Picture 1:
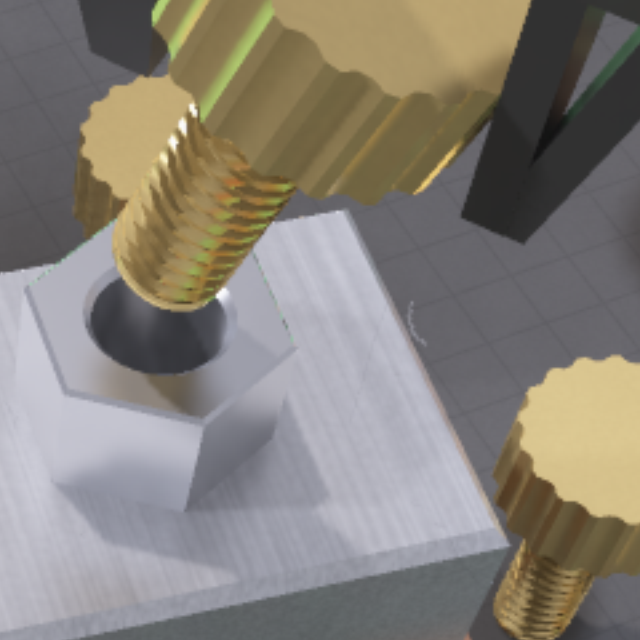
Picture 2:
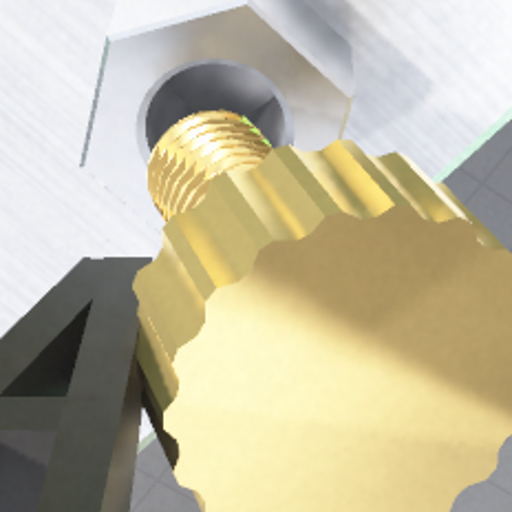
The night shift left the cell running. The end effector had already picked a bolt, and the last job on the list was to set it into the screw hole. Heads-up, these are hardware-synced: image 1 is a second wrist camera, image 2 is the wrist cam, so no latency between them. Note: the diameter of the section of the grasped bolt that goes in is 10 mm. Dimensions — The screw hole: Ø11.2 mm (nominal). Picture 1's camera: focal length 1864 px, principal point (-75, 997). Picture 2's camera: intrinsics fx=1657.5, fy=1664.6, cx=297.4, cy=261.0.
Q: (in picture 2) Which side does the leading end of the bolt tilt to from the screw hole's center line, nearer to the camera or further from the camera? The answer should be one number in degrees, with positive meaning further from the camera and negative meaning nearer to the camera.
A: +3
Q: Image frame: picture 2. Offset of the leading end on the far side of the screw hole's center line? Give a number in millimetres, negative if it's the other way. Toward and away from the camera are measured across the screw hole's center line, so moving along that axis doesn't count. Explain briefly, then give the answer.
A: Picture 2: leading end at (207, 168), screw hole at (215, 133)
Picture 1: leading end at (166, 258), screw hole at (160, 315)
Let g be the gap along the axis, d the offset away from picture 2's camera, and s the offset to the right in picture 2
s ≈ -0.2 mm
In picture 2 it looks 2.7 mm out along the axis: 0.4 g + 0.91 d = 2.7
In picture 1 it looks 4.2 mm out along the axis: 0.7 g - 0.63 d - 0.33 s = 4.2
Solving: g = 6.1 mm, d = 0.3 mm
=> +0.3
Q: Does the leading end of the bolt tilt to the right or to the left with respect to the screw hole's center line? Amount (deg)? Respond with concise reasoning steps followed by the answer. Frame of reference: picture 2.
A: Leading end at (207, 168)
30 mm back along its center line: (341, 362)
If it were straight, that would be at (180, 379)
The difference has a component of 158.2 px to the right
At about 16.5 px/mm, that's 158.2 / 16.5 = 9.6 mm
Its tail end leans asin(9.6 / 30) = 19° that way, so its leading end points to the left
=> Left, 19 degrees
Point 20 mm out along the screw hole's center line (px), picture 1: (199, 108)
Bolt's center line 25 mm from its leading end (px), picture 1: (326, 30)
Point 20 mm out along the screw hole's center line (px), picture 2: (200, 250)
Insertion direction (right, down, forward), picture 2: [0.01, -0.47, 0.88]
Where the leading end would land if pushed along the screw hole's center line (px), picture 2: (211, 136)
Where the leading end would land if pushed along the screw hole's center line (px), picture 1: (156, 316)
